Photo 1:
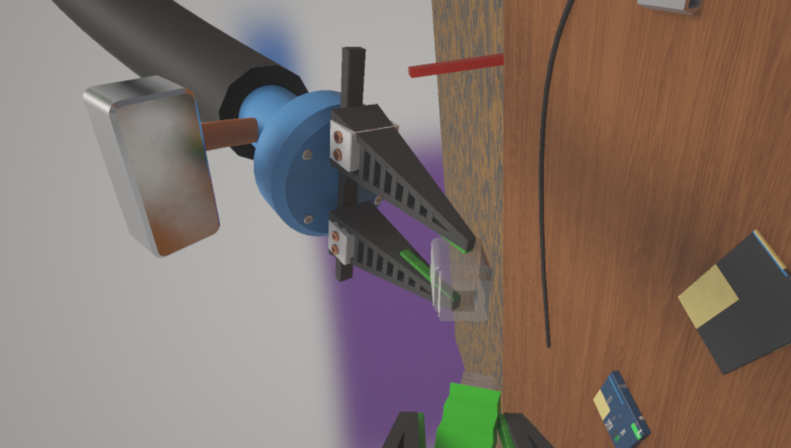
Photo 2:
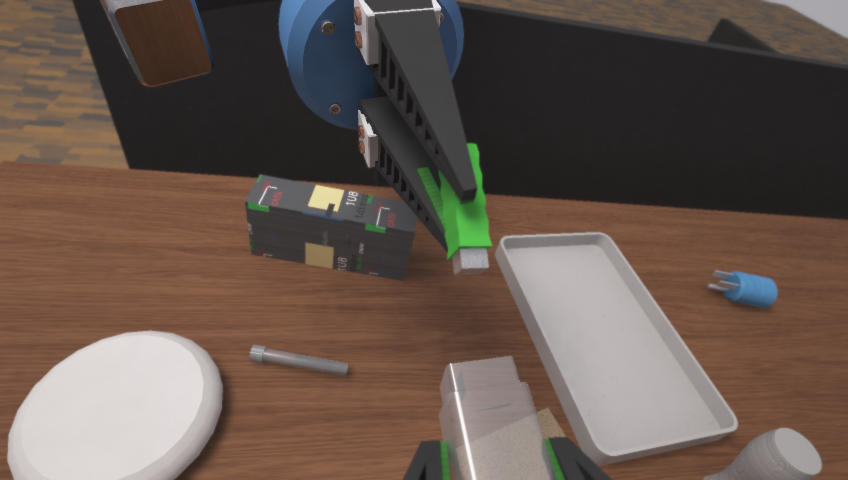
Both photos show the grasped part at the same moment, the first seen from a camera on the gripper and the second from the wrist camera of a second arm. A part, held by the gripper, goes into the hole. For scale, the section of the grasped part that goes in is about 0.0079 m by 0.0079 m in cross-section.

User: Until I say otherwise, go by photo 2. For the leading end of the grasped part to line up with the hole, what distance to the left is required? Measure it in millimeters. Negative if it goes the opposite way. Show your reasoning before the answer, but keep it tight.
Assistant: Tip at (471, 271), hole at (474, 372)
Gap along the axis ≈ 29.5 mm
Pushed straight in, it lands at (497, 370)
Its miss has a component of 22.9 px to the right
Scale that way ≈ 4.05 px/mm
Offset = 22.9 / 4.05 = 5.7 mm
So: 5.7
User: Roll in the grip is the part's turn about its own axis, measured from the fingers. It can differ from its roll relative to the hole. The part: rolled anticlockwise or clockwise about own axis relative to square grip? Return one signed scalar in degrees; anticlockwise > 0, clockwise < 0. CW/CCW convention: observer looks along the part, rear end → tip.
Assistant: 6
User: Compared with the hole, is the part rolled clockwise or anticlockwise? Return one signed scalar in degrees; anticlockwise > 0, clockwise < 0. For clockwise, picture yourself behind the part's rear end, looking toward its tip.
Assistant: 5
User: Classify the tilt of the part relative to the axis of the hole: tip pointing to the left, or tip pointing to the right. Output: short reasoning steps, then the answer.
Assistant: Tip at (471, 271)
20 mm back along its center line: (463, 207)
If it were straight, that would be at (456, 218)
The difference has a component of 8.5 px to the right
At about 3.26 px/mm, that's 8.5 / 3.26 = 2.6 mm
Its rear end leans asin(2.6 / 20) = 7° that way, so its tip points to the left
So: Left
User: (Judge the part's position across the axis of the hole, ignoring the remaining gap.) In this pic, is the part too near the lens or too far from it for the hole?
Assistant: Too far
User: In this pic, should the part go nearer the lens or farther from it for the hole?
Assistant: Nearer
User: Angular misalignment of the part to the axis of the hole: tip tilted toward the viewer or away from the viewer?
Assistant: Away
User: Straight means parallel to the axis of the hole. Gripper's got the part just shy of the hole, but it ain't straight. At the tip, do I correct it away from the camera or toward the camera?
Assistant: Toward
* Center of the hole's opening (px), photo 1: (464, 301)
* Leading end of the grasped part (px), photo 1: (479, 383)
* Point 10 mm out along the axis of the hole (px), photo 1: (468, 320)
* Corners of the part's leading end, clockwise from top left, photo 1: (464, 370), (494, 375), (494, 397), (465, 391)
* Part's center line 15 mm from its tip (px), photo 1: (469, 431)
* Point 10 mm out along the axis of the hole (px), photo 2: (465, 335)
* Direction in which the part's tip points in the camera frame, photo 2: [0.08, 0.94, -0.32]
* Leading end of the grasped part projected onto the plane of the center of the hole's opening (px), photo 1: (465, 316)
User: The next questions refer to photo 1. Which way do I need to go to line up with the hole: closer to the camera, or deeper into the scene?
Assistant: Closer to the camera.
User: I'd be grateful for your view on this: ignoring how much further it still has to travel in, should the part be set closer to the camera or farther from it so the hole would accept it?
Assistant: closer
